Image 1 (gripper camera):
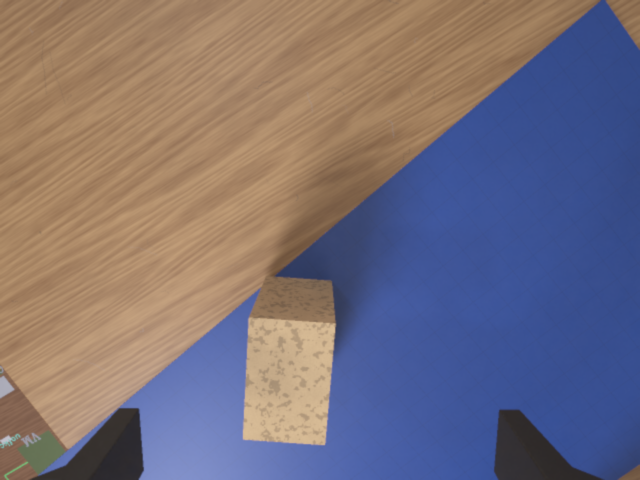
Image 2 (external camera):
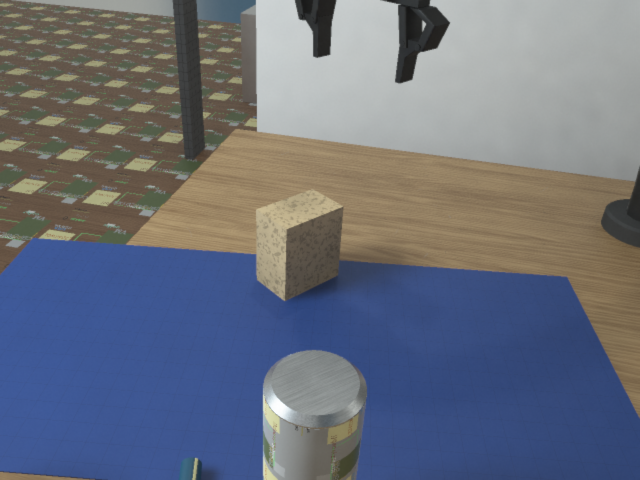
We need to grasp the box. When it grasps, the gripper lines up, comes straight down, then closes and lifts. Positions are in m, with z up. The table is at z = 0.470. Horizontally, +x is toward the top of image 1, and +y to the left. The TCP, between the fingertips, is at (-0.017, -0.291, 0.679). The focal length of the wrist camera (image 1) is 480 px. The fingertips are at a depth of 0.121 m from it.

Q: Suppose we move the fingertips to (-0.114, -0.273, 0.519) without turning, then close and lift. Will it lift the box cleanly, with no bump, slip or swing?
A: No

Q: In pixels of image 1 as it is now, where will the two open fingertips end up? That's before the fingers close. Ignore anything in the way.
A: (218, 426) and (362, 427)

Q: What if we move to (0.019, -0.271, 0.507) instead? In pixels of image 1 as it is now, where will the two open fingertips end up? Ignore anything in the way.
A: (209, 210) and (360, 210)
